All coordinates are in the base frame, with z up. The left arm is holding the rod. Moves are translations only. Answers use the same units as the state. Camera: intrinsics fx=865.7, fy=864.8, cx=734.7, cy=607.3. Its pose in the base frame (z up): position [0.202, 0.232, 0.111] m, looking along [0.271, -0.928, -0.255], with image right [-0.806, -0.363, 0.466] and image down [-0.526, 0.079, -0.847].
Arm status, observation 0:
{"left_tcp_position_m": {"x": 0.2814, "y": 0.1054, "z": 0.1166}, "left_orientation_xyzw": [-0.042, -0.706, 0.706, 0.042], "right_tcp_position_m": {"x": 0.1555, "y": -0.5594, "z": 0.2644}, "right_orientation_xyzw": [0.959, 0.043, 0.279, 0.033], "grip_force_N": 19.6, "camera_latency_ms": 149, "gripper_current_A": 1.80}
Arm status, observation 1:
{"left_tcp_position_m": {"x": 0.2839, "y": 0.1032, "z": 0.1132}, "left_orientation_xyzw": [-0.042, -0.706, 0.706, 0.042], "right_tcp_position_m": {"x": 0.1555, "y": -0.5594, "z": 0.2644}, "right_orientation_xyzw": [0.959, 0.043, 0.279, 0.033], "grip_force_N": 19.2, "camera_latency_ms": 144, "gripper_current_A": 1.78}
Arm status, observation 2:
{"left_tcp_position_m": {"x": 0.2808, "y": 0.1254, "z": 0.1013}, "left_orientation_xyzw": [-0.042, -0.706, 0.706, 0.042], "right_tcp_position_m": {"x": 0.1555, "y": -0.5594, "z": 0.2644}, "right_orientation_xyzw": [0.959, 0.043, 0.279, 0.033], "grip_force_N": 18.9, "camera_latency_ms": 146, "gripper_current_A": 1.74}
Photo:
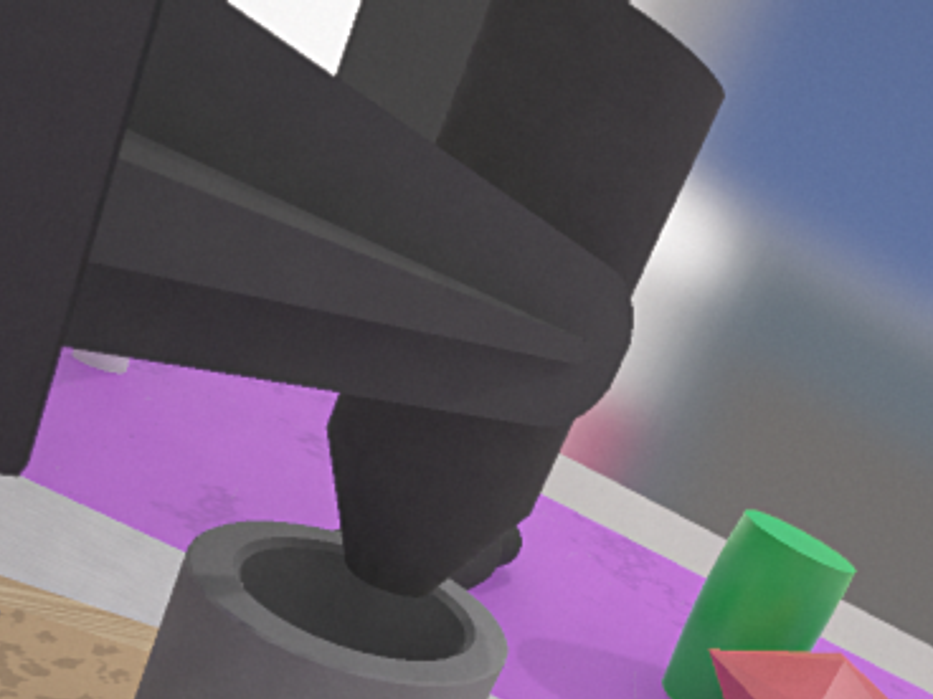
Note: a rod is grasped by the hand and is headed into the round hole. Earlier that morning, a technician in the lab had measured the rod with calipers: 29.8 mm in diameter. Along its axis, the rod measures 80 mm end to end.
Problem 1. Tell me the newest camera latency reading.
146 ms
